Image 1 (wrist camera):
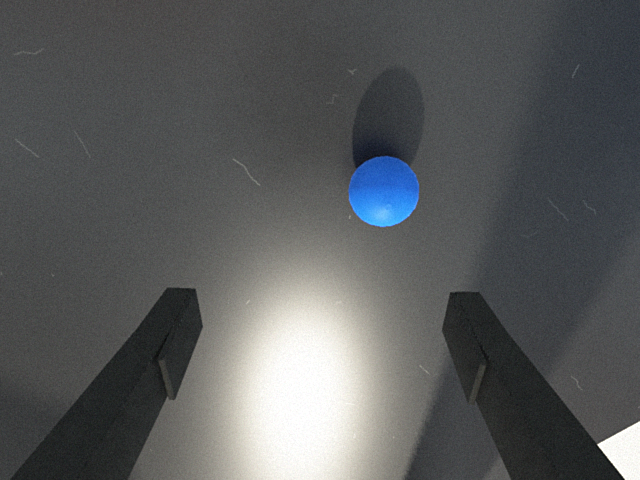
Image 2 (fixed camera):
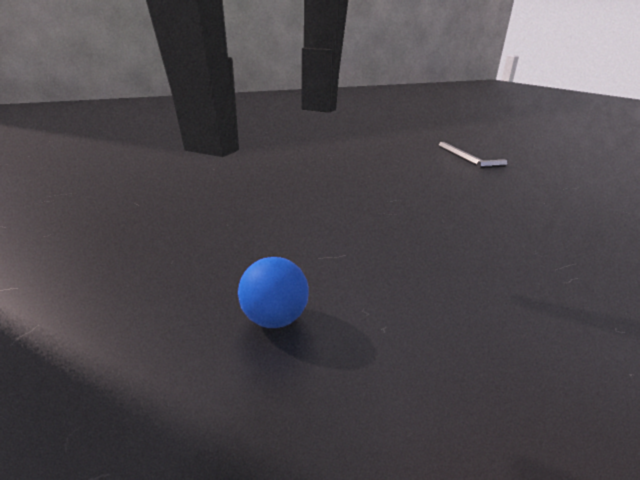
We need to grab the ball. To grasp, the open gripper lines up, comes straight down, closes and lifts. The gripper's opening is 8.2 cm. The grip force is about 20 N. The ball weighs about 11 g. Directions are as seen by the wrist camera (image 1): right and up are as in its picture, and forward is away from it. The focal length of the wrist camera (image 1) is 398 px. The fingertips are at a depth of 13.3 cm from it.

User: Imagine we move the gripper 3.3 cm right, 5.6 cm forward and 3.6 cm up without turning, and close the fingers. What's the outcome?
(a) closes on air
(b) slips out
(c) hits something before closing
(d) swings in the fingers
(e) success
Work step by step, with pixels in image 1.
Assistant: Open fingertips: (305, 211) and (477, 213)
Their height above the table: 1.8 cm
Way in: clear.
The fingers overlap it by 1.4 cm from their tips.
Width at the pads: 3.1 cm
Once gripped, the pads press on it about 15° from head-on.
Weight: about 11 g
Center of mass: (383, 191), 0.8 cm horizontally from the middle of where it's gripped
The pads can hold that.
Answer: e

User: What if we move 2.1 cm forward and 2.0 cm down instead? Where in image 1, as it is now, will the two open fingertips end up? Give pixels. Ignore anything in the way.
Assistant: (216, 350) and (428, 353)

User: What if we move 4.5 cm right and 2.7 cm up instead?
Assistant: (335, 227) and (581, 230)

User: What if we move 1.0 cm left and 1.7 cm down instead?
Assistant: (169, 359) and (415, 363)

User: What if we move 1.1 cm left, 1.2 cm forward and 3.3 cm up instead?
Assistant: (179, 211) and (404, 214)
